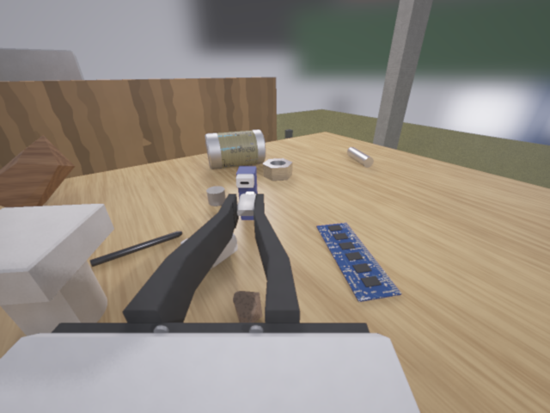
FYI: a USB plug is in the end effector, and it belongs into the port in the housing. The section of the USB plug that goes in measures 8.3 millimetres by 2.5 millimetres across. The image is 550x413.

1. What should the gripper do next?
Shift the USB plug 7.4 mm left and 3.0 mm to the far side. Then guide it straight in.

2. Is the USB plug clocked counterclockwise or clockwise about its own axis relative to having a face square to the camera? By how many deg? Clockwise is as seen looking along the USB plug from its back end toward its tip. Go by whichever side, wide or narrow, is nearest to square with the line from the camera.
Can't tell exactly from this view: probably between 6 degrees clockwise and 23 degrees counterclockwise. I'd look again from closer, or from another side.
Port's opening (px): (244, 183)
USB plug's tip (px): (250, 193)
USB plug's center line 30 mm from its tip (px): (245, 211)
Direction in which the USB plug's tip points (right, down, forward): [0.00, -0.49, 0.87]
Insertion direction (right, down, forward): [0.00, -0.49, 0.87]
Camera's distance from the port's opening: 22.7 cm
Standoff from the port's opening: 23.2 mm
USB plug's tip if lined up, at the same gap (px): (241, 194)
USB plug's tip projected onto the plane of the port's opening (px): (253, 182)
